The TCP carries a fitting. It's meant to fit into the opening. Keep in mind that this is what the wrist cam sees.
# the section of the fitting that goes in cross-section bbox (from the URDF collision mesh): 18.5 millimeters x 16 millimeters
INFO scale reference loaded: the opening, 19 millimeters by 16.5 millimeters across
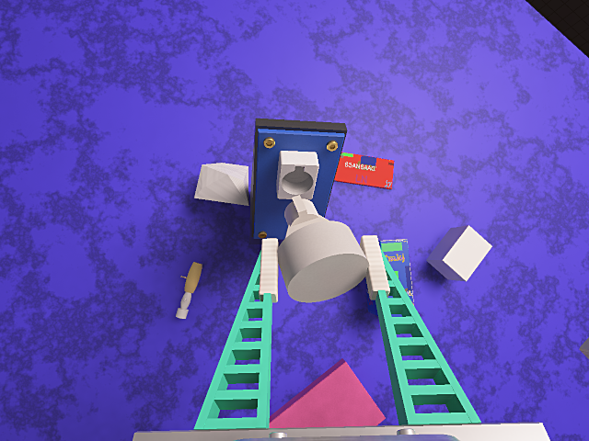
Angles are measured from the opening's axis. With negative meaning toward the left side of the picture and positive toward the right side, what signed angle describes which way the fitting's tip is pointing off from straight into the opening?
-12°

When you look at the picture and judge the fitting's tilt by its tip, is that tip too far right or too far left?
The tip is too far left.

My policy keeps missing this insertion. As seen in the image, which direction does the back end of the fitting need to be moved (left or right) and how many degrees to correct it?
Left, 12 degrees

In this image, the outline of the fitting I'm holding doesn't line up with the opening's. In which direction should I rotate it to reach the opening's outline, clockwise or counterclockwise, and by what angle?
Clockwise, 16°.

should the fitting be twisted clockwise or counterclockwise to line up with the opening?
clockwise

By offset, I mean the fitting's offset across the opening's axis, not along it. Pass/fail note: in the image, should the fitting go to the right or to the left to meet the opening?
To the right

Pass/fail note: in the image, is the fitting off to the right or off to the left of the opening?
Off to the left

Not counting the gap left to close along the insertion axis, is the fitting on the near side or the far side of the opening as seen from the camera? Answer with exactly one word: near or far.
far

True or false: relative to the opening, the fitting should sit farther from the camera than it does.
False

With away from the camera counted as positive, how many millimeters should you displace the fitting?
-9.0 mm

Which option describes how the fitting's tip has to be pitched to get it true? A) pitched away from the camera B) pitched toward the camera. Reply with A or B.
B
